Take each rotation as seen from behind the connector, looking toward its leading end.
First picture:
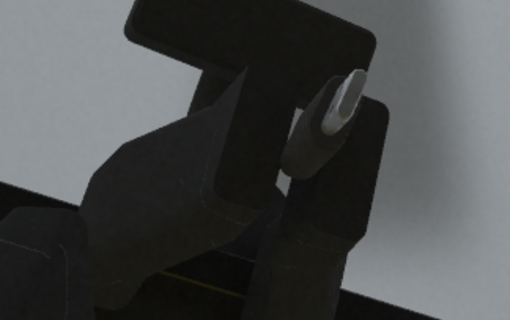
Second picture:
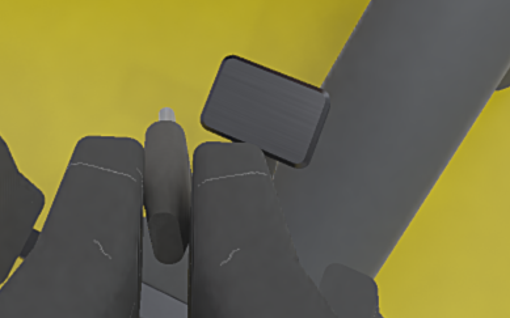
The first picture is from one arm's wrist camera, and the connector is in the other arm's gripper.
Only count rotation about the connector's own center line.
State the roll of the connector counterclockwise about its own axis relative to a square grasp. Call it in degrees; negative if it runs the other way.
11
